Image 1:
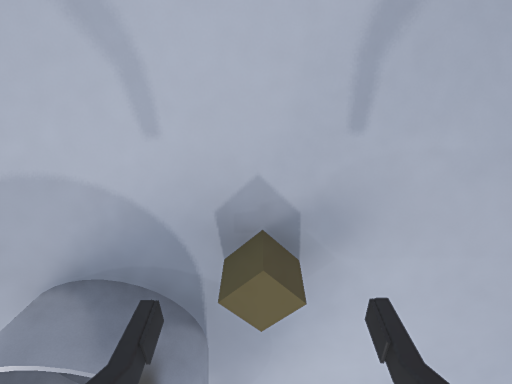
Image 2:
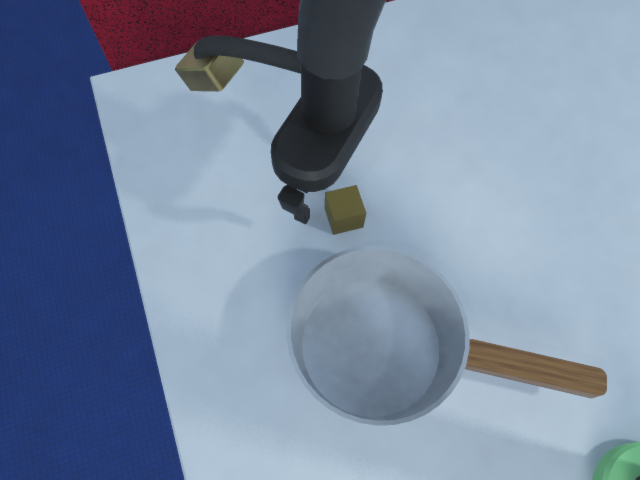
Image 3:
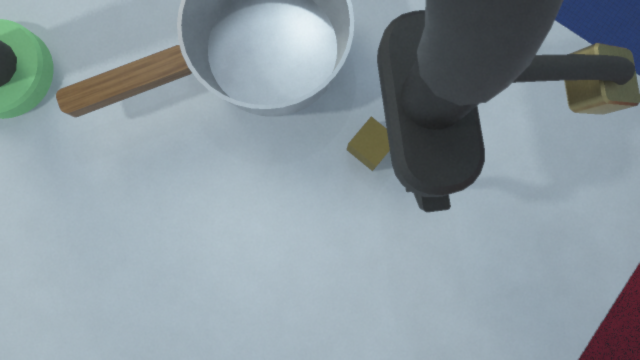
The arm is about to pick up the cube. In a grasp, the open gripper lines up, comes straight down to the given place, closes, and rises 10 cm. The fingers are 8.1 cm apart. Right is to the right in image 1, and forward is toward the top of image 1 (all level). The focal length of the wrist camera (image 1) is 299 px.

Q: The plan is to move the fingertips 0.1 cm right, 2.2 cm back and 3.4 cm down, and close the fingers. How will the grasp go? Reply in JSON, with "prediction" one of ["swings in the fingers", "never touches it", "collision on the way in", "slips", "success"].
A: {"prediction": "success"}

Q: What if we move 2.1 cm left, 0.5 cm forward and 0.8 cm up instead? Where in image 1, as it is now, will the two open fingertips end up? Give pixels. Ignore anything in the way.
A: (97, 318) and (318, 316)

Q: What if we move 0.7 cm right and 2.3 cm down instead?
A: (190, 268) and (365, 266)

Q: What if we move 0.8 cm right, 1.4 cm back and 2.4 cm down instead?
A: (195, 289) and (361, 287)
